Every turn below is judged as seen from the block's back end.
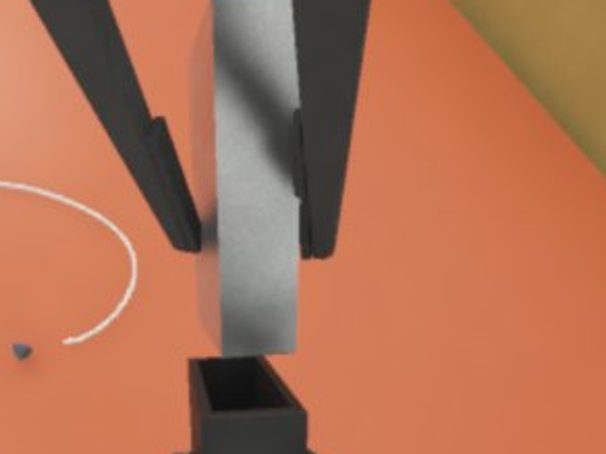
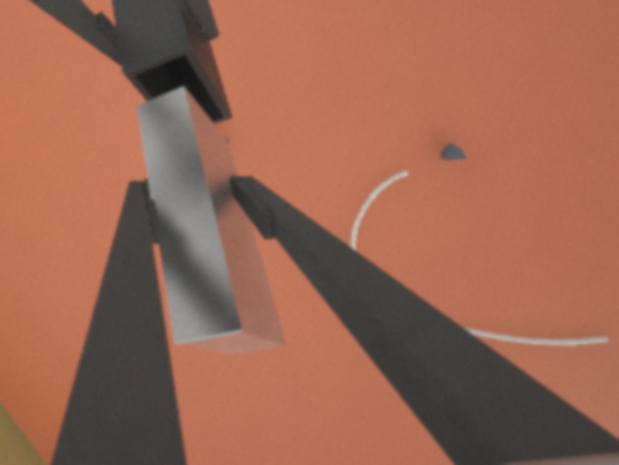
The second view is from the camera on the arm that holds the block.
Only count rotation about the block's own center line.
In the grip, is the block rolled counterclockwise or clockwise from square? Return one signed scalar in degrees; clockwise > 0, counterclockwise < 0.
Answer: -27
